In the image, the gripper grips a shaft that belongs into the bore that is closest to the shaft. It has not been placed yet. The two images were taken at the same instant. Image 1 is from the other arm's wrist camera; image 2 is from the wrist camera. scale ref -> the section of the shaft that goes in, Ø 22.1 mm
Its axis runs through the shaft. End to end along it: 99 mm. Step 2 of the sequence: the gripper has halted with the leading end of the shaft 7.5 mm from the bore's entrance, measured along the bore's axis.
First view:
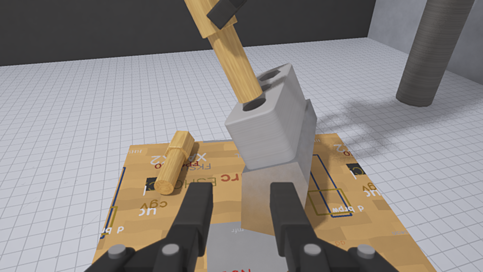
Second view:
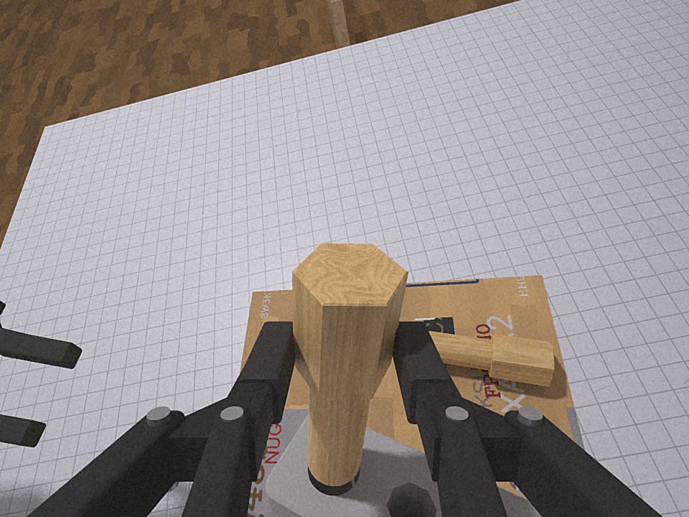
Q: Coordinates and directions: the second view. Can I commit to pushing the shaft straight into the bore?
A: Not yet. Swing the shaft's back end 2.5° to the left, pivoting on its leading end. Then slide it straight in.
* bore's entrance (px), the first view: [254, 104]
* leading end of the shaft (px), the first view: [250, 97]
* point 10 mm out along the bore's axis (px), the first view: [249, 94]
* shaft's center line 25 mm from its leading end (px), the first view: [238, 70]
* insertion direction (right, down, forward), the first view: [0.42, 0.82, 0.39]
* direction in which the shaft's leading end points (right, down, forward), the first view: [0.42, 0.84, 0.35]
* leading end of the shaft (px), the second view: [334, 458]
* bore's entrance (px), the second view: [334, 468]
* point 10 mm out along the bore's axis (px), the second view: [334, 455]
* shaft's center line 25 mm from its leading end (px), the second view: [337, 424]
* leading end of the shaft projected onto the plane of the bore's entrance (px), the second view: [334, 468]
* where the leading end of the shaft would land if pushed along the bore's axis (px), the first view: [254, 104]
